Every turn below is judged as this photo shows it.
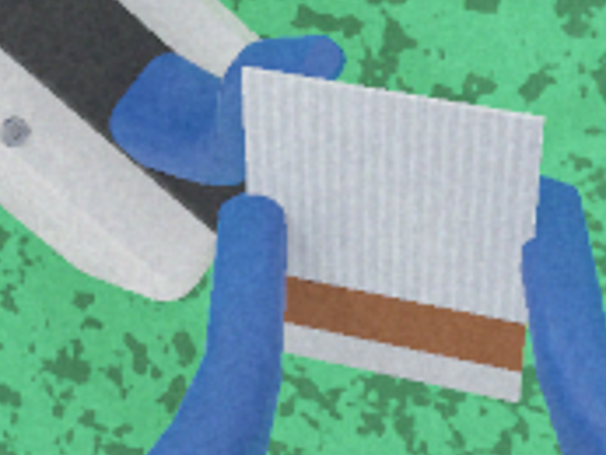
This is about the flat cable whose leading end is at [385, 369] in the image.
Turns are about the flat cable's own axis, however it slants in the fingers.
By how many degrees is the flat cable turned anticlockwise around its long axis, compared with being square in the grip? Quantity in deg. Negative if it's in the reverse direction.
-15
